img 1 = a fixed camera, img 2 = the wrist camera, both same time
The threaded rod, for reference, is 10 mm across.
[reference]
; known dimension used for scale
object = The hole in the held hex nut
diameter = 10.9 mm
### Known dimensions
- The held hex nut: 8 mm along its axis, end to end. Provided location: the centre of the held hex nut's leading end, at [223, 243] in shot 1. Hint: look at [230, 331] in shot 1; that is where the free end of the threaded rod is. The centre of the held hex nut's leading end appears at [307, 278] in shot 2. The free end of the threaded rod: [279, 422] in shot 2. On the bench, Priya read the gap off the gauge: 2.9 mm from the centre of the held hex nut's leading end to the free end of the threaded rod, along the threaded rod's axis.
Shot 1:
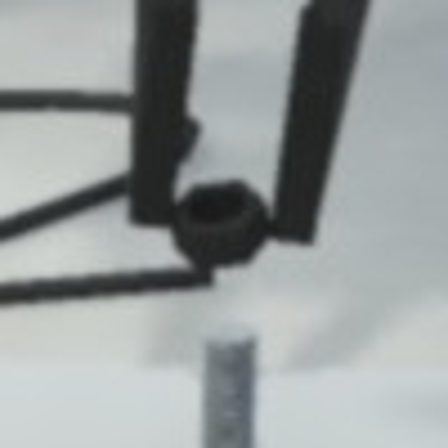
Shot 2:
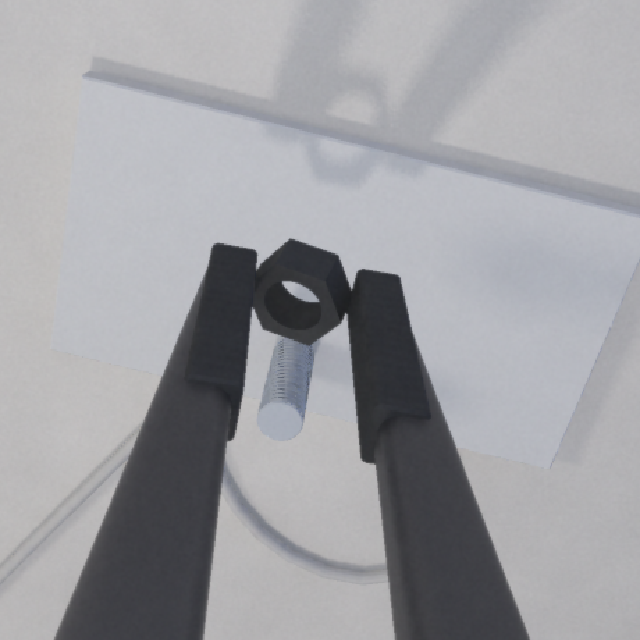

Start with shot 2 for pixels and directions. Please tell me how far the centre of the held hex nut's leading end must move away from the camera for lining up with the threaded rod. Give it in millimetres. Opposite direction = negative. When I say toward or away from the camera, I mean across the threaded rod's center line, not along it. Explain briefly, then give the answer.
Shot 2: leading end at [307, 278], threaded rod at [279, 422]
Shot 1: leading end at [223, 243], threaded rod at [230, 331]
Let g be the gap along the axis, d the offset away from shot 2's camera, and s the offset to the right in shot 2
s ≈ -0.4 mm
In shot 2 it looks -26.8 mm out along the axis: 0.57 g + 0.82 d = -26.8
In shot 1 it looks 16.0 mm out along the axis: 0.92 g - 0.38 d + 0.01 s = 16.0
Solving: g = 3.0 mm, d = -34.8 mm
Answer: +34.8
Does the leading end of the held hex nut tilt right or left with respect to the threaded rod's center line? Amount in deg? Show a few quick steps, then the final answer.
Leading end at [307, 278]
10 mm back along its center line: [290, 311]
If it were straight, that would be at [302, 302]
The difference has a component of 10.4 px left
At about 5.66 px/mm, that's 10.4 / 5.66 = 1.8 mm
Its tail end leans asin(1.8 / 10) = 10° that way, so its leading end points right
Answer: Right, 10°
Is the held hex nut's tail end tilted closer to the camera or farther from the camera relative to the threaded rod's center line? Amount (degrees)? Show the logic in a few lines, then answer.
If it were straight, the held hex nut would be seen about 25° from end-on
It's seen about 41° from end-on
Its tail end leans 41 - 25 = 16° farther from the camera, so its leading end points closer to the camera
Answer: Farther, 16°
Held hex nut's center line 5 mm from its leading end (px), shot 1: [219, 222]
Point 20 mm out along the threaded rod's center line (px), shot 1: [233, 223]
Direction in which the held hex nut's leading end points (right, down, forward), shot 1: [0.14, 0.82, 0.56]
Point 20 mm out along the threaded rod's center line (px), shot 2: [267, 483]
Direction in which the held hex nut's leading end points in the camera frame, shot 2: [0.30, -0.58, 0.76]
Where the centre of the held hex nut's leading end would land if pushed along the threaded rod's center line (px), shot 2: [308, 272]
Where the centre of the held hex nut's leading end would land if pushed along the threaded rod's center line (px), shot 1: [223, 258]
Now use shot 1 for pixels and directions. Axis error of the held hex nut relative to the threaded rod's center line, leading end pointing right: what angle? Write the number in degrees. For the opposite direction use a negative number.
+10
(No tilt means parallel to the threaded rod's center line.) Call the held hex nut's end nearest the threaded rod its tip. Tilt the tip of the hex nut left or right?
Left
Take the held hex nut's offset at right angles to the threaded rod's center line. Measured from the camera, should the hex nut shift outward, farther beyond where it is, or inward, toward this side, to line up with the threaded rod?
Inward
